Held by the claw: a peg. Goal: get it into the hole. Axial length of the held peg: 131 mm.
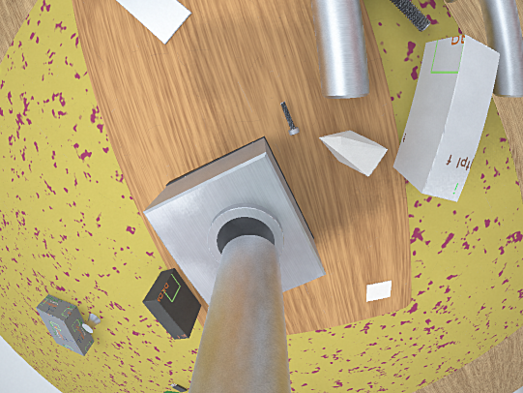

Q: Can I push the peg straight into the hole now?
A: Not yet. Move the peg 3.3 mm left and 3.7 mm to the near side. Then slide it straight in.
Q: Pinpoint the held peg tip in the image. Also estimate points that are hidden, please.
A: (250, 258)
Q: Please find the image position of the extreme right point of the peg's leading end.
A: (275, 259)
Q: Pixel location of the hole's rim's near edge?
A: (246, 216)
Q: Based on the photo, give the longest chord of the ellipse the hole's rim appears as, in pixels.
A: 58 px
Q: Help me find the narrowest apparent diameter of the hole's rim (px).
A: 49 px
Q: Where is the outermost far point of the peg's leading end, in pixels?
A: (249, 277)
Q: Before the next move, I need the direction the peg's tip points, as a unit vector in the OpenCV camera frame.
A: [0.01, -0.23, 0.97]
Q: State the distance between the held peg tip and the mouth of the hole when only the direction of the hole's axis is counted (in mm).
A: 10.0 mm
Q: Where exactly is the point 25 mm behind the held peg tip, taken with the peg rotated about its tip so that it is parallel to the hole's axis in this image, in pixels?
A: (249, 286)
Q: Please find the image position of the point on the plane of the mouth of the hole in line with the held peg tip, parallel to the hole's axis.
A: (250, 248)
